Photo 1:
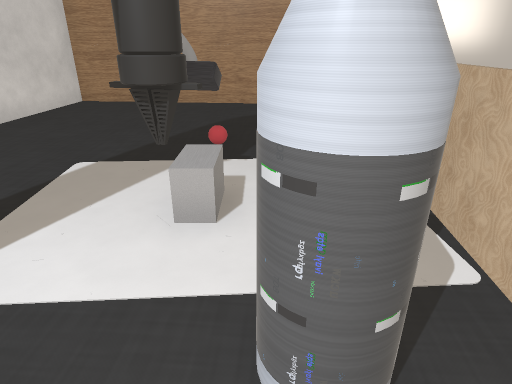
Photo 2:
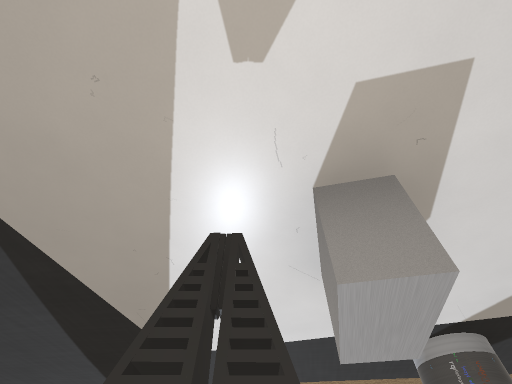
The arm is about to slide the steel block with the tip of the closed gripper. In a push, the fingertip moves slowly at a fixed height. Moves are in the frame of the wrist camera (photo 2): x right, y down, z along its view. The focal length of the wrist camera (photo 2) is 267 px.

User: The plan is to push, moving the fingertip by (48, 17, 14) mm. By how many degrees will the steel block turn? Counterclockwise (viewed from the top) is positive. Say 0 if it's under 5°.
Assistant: -16

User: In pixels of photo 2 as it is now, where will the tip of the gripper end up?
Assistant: (358, 277)

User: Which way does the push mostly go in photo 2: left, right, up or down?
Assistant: right

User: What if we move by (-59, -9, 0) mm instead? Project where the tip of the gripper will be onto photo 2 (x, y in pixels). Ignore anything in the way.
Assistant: (44, 211)
